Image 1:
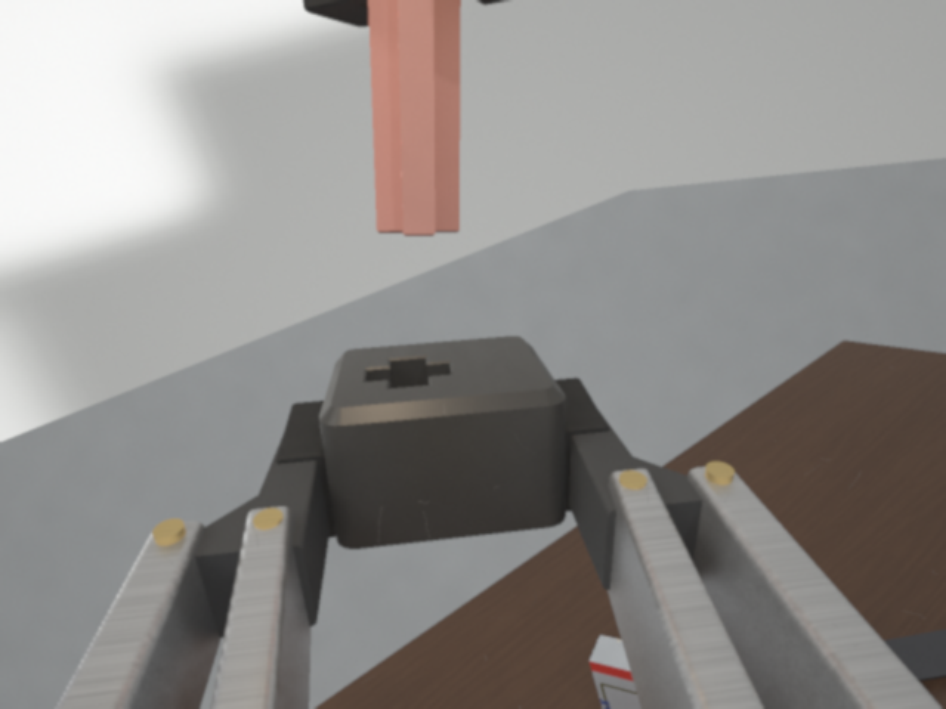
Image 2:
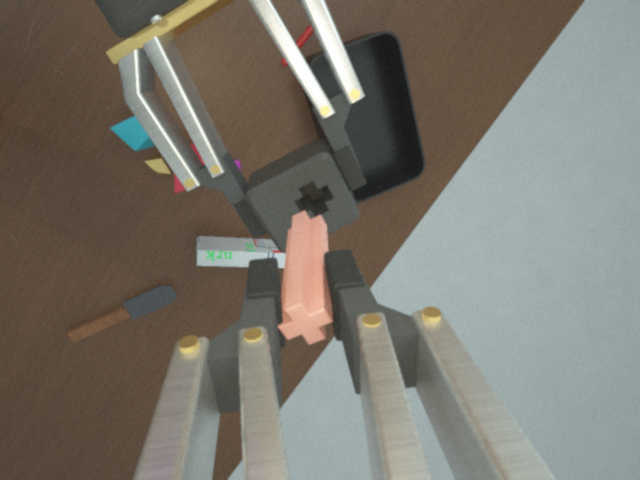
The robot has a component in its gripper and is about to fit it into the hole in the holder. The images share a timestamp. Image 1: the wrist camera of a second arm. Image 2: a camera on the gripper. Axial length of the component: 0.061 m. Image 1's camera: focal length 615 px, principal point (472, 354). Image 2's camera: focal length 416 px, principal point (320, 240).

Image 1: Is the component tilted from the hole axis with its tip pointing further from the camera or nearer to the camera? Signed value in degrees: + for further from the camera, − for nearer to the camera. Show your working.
If it were straight, the component would be seen about 83° from end-on
It's seen about 83° from end-on
Its back end leans 83 - 83 = 0°
Answer: 0
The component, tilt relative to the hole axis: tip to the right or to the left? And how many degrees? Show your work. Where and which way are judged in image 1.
Tip at (417, 231)
30 mm back along its center line: (415, 54)
If it were straight, that would be at (403, 54)
The difference has a component of 11.2 px to the right
At about 5.84 px/mm, that's 11.2 / 5.84 = 1.9 mm
Its back end leans asin(1.9 / 30) = 4° that way, so its tip points to the left
Answer: left, 4°
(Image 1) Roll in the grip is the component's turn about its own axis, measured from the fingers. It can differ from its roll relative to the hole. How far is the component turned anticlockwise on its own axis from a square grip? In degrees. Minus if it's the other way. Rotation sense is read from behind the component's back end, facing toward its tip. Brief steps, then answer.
Across its tip, its midline runs from (379, 231) to (455, 231)
Square in the fingers, that would run from (383, 229) to (453, 233)
So it's rolled about 24° anticlockwise
Answer: 24
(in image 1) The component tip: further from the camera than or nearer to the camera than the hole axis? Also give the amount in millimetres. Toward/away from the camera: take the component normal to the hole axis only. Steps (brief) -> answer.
Image 1: tip at (417, 231), hole at (408, 371)
Image 2: tip at (307, 227), hole at (314, 200)
Let g be the gap along the axis, d the offset away from image 1's camera, and s the offset to the right in image 1
s ≈ 4.1 mm
In image 1 it looks 25.9 mm out along the axis: 0.94 g + 0.34 d - 0.01 s = 25.9
In image 2 it looks 10.6 mm out along the axis: 0.39 g + 0.87 d + 0.3 s = 10.6
Solving: g = 28.3 mm, d = -1.9 mm
Answer: nearer, 1.9 mm
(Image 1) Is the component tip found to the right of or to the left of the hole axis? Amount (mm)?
right, 4.1 mm
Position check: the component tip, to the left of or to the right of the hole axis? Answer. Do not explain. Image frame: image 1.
right
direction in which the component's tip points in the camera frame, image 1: [-0.01, 0.95, 0.31]
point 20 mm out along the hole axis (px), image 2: (317, 218)
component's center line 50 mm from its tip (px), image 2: (305, 302)
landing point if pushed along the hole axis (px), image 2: (304, 201)
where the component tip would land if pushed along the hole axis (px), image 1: (429, 372)
